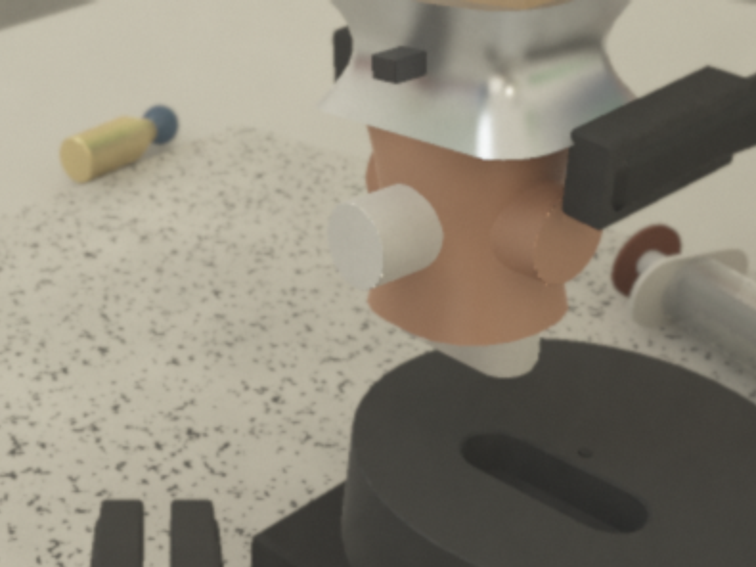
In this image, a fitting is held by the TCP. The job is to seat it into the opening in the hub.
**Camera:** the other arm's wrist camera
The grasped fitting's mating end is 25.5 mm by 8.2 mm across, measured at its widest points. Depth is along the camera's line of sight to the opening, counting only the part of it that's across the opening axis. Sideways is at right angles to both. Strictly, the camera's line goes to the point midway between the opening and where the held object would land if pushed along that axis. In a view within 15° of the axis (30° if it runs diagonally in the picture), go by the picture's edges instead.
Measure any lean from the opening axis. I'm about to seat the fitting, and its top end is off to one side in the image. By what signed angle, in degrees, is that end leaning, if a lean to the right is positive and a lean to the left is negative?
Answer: -7°
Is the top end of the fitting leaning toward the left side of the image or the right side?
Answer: Left side
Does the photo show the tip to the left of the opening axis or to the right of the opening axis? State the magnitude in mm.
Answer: Left, 15.7 mm
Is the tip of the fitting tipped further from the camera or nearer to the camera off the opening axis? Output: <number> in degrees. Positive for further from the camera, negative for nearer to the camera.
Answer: 0
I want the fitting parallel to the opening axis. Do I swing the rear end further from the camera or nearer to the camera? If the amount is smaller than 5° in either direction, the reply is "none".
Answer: none
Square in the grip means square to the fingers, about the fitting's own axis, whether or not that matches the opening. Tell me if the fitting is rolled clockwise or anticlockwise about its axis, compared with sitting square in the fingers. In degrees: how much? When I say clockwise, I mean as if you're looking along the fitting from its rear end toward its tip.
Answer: 0°
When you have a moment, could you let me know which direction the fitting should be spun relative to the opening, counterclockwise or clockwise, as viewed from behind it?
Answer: Counterclockwise
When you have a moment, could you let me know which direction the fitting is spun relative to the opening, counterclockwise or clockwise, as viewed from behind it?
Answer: Clockwise
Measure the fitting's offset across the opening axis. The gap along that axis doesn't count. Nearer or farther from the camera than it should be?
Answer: farther
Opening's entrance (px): (551, 477)
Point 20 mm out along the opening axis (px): (581, 355)
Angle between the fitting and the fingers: 84°
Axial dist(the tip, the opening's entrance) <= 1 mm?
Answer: No
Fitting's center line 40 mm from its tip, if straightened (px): (511, 62)
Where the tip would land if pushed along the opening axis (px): (450, 417)
